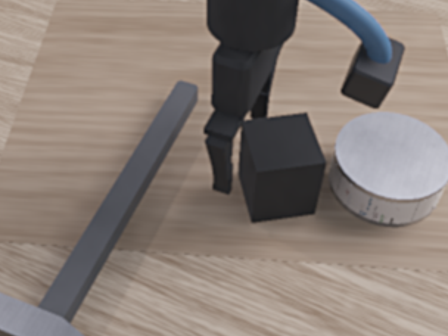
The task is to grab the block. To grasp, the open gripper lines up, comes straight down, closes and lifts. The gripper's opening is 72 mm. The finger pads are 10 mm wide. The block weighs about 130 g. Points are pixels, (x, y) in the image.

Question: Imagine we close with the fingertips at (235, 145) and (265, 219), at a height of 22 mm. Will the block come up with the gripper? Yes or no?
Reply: Yes
